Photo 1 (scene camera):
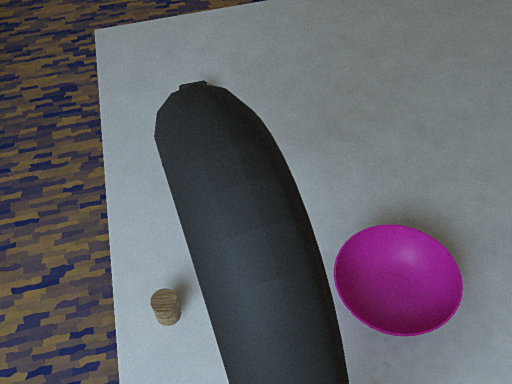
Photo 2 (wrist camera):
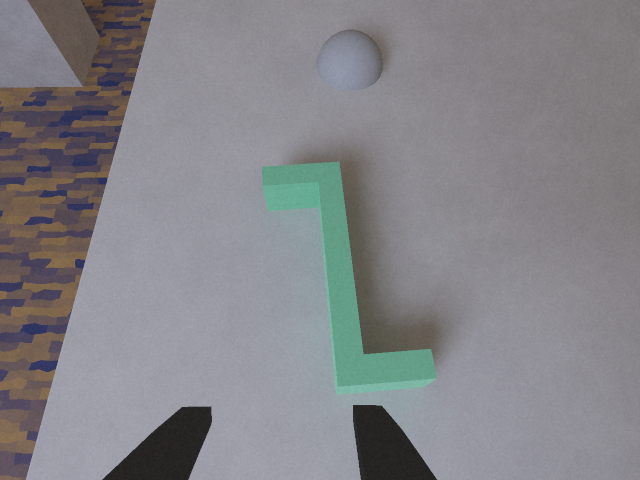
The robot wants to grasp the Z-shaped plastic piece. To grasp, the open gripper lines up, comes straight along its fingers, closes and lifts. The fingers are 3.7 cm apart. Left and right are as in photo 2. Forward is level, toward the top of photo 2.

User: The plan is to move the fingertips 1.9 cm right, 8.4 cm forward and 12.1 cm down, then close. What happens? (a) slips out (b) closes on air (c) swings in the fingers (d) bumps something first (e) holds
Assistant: b

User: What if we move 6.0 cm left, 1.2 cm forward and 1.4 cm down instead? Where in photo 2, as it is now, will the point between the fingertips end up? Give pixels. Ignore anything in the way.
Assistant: (91, 375)

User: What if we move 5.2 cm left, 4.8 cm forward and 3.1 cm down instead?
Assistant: (156, 284)
